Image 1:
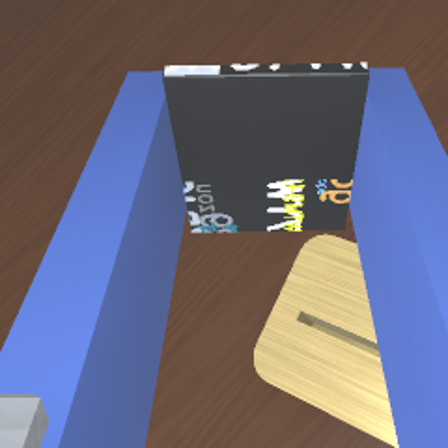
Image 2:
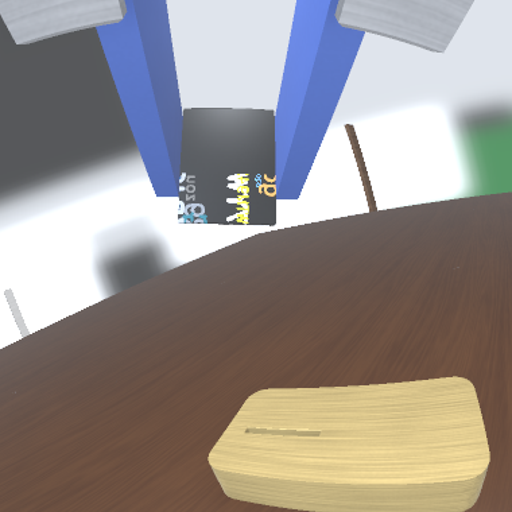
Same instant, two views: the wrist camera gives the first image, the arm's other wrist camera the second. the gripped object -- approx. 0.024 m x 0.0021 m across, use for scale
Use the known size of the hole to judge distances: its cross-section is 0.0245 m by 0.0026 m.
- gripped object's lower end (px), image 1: [268, 226]
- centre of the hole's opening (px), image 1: [341, 333]
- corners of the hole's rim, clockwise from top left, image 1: [300, 310], [390, 348], [386, 359], [296, 319]
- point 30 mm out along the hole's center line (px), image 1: [308, 299]
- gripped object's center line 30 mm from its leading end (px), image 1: [266, 82]
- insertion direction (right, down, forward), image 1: [0.33, 0.45, 0.83]
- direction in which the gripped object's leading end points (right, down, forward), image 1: [0.01, 0.63, 0.77]
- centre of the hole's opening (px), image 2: [281, 431]
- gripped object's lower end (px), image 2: [226, 224]
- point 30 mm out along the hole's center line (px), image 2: [255, 348]
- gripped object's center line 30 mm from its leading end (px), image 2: [228, 115]
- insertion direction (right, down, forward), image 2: [0.30, 0.92, 0.23]
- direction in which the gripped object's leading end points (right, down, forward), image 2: [-0.02, 1.00, 0.06]
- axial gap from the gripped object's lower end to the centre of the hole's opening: 62.5 mm
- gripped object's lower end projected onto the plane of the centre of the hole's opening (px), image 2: [287, 425]
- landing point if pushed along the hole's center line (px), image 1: [350, 323]

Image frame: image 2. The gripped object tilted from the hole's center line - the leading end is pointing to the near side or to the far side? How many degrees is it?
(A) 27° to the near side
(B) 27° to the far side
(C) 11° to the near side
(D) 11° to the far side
C

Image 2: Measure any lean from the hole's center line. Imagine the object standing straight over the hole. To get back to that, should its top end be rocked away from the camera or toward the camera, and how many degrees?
Toward the camera, 11 degrees.

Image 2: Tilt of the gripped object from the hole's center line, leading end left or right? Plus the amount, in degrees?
left, 19°

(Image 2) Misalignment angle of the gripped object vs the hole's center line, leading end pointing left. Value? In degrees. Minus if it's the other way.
19

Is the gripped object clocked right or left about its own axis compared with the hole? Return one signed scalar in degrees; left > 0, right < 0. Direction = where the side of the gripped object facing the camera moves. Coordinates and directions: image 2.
-30

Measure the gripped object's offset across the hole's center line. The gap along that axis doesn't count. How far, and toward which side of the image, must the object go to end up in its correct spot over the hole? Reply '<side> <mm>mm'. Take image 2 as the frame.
left 2.5mm

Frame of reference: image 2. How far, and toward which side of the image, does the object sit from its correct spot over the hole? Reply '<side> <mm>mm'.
right 2.5mm

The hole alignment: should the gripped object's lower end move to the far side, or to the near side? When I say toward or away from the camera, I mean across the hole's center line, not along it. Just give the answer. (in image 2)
near side

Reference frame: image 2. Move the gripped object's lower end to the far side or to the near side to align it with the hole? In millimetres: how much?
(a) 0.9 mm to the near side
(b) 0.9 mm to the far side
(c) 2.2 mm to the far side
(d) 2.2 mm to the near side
d
